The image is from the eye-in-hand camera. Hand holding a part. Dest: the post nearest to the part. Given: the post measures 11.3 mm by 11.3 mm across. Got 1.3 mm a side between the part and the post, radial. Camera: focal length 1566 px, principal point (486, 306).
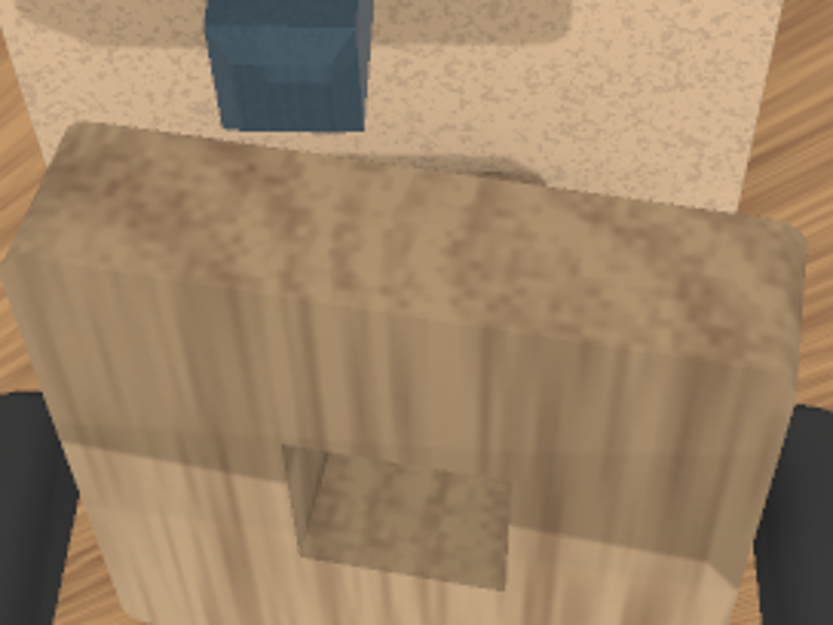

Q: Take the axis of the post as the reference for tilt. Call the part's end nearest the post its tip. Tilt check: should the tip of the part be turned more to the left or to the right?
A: left

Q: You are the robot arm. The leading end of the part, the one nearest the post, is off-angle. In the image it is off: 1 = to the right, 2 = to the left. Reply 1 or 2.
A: 1

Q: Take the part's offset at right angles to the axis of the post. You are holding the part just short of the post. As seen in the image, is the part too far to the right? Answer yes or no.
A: Yes

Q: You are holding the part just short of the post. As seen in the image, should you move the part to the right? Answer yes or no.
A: No

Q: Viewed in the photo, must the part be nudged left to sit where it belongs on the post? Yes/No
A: Yes
